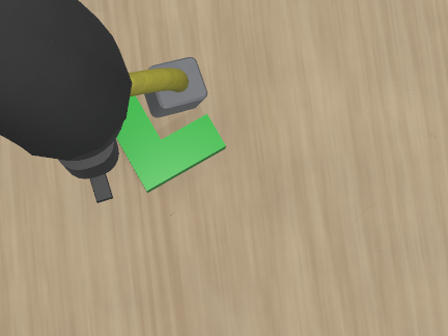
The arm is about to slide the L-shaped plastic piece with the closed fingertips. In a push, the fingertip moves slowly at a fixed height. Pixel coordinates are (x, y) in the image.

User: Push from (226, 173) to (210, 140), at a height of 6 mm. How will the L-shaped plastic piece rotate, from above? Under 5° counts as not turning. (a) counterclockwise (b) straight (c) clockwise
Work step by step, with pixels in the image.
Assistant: In the image, it goes mostly up.
The center of mass is at (156, 140).
The push's line passes right of the center of mass.
Pushing up, right of the center of mass, turns it counterclockwise.
Answer: a
